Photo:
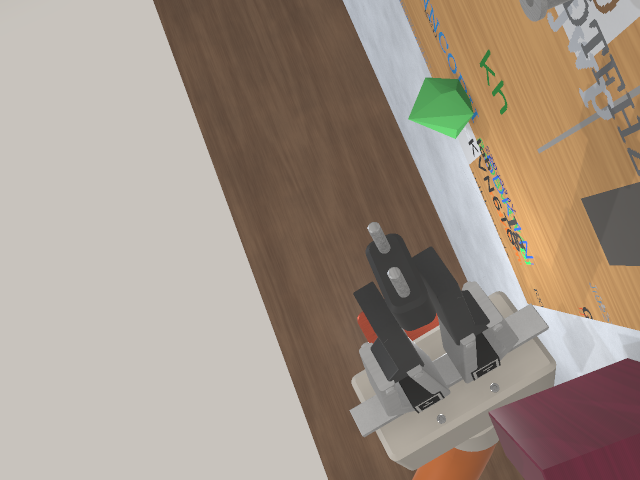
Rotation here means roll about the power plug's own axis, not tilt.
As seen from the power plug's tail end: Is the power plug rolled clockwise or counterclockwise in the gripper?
Counterclockwise
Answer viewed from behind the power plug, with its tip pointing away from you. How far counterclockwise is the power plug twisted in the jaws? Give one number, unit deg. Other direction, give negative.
7
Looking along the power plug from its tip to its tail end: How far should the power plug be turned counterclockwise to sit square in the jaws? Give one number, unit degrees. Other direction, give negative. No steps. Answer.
7
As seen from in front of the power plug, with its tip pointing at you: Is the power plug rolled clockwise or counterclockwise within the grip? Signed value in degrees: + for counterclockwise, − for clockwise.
-7
